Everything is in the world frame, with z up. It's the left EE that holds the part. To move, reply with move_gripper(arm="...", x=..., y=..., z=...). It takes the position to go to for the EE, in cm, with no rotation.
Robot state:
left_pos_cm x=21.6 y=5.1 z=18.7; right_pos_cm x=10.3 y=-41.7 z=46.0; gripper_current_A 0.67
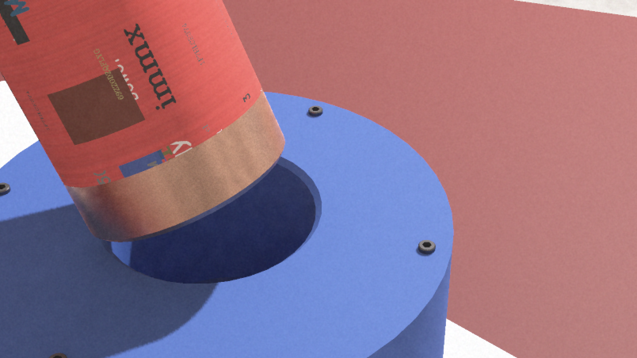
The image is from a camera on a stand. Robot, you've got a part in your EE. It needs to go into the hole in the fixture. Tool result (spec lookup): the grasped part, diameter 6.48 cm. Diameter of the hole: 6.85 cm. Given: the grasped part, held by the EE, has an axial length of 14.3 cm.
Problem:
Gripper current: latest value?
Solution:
0.67 A

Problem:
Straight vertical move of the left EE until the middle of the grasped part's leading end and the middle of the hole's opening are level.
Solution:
move_gripper(arm="left", x=21.6, y=5.1, z=17.0)

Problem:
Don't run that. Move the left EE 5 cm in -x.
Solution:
move_gripper(arm="left", x=16.6, y=5.1, z=18.7)
